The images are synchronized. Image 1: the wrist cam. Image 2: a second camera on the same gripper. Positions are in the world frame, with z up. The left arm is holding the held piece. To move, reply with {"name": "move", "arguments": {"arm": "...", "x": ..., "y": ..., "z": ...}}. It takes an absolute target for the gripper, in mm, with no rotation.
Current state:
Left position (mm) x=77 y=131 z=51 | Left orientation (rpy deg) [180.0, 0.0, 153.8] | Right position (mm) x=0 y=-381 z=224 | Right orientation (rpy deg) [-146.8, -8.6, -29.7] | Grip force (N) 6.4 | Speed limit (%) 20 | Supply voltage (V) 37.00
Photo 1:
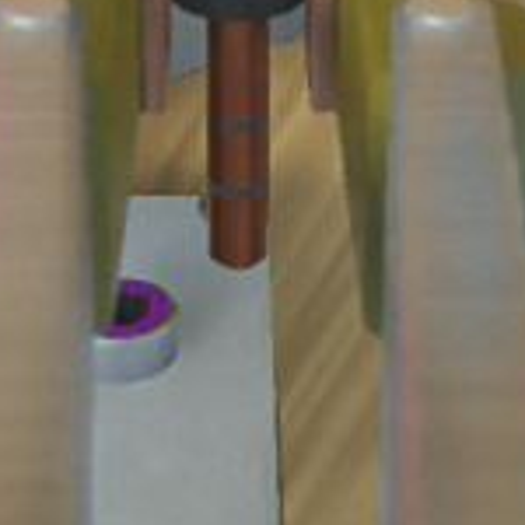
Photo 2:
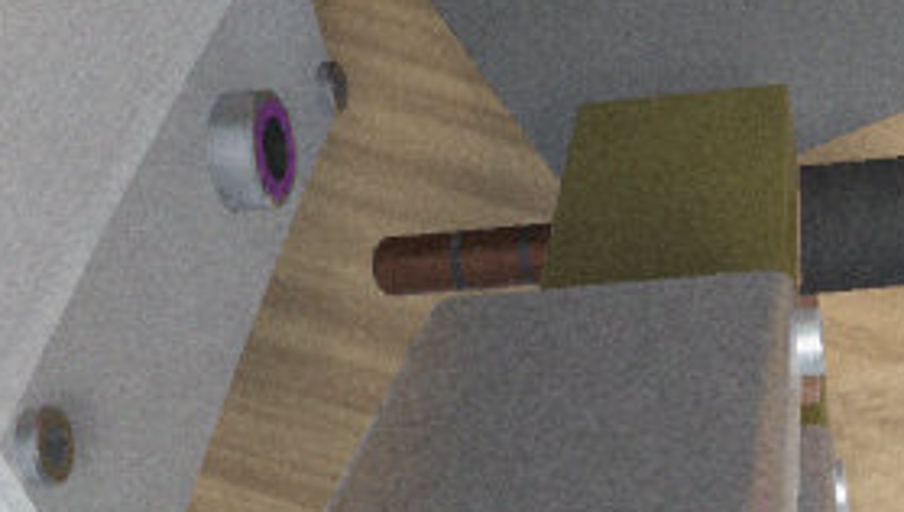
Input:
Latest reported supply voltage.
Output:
37.00 V
